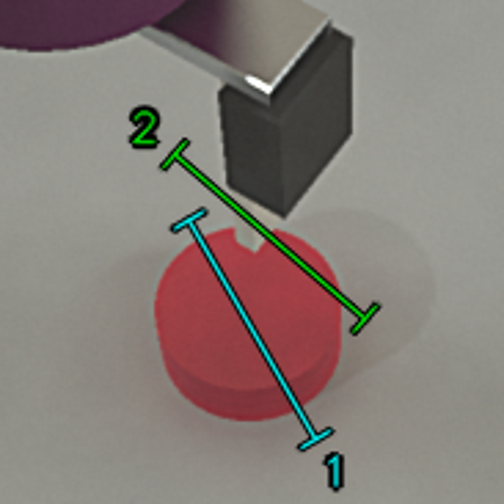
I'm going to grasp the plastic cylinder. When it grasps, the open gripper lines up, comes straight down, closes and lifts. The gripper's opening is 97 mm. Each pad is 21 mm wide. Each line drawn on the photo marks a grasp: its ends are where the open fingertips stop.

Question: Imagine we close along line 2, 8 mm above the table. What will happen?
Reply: A finger catches its edge, and pushes it aside.
